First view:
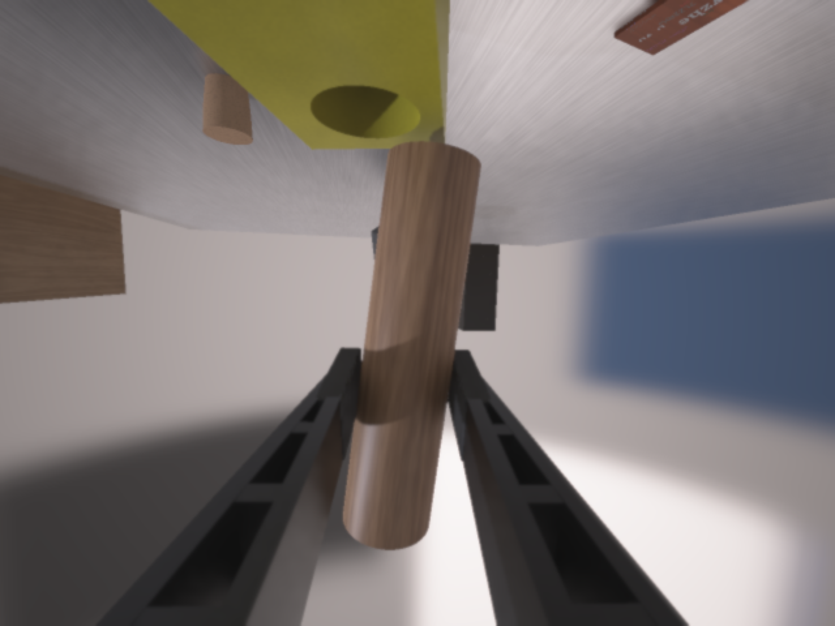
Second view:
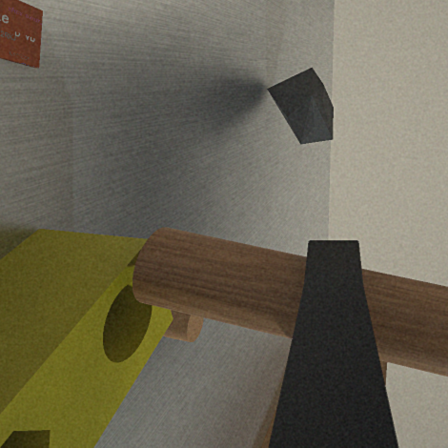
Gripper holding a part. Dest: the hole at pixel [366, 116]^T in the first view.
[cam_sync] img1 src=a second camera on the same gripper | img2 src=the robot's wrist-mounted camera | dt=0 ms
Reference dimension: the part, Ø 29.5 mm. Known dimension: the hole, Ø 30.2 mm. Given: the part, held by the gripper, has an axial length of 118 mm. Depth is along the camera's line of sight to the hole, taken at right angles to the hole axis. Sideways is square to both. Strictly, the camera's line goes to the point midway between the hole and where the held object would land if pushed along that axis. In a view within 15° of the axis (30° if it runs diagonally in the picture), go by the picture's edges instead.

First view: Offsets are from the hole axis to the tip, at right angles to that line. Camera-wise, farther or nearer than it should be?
Farther
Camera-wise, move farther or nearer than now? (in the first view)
Nearer
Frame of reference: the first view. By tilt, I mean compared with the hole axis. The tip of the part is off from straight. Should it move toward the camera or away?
toward
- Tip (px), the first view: (434,162)
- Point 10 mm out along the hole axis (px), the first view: (366,153)
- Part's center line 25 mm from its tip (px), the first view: (423,242)
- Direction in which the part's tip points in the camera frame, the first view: [0.13, -0.99, -0.07]
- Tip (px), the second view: (156,264)
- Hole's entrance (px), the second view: (129,320)
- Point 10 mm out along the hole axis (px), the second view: (153,323)
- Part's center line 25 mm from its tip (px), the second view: (215,277)
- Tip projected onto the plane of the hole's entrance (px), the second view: (136,262)
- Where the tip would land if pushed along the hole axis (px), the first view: (435,134)
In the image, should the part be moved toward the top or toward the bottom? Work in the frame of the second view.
Bottom
